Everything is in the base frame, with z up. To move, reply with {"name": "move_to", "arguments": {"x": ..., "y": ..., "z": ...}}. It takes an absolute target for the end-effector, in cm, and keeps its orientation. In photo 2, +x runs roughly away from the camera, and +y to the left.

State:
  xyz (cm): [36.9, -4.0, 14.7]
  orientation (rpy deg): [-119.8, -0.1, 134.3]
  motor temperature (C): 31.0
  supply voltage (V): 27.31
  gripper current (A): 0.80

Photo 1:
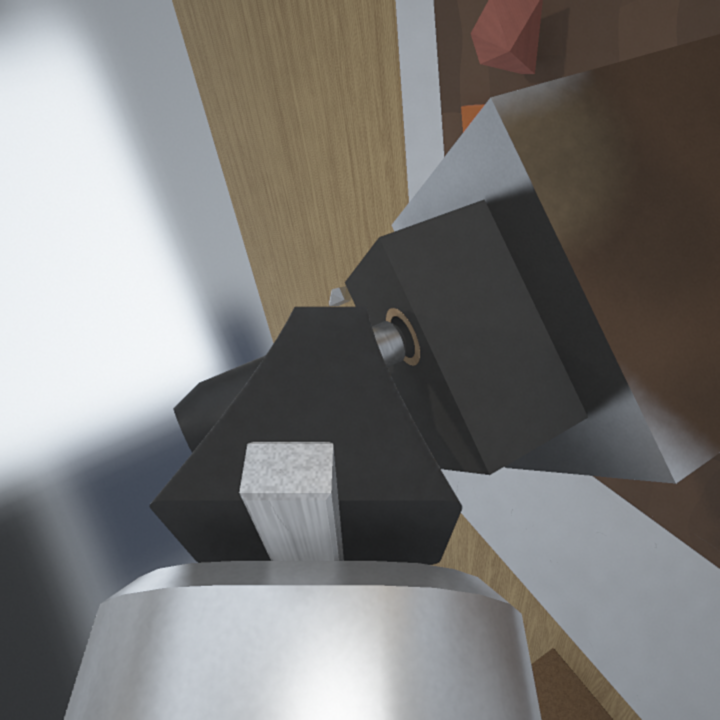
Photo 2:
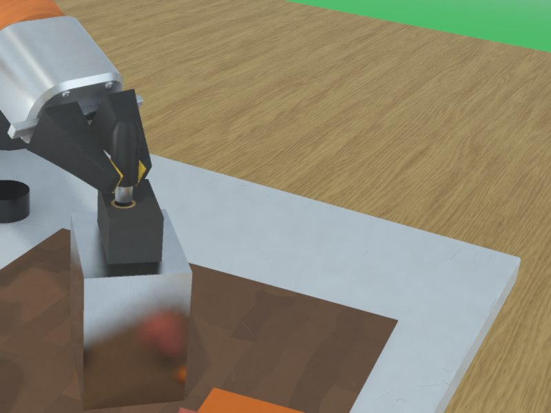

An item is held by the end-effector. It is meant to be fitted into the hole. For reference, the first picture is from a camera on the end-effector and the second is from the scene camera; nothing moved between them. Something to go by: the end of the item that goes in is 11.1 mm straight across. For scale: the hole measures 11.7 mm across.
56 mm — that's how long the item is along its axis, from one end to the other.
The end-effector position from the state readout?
[36.9, -4.0, 14.7]
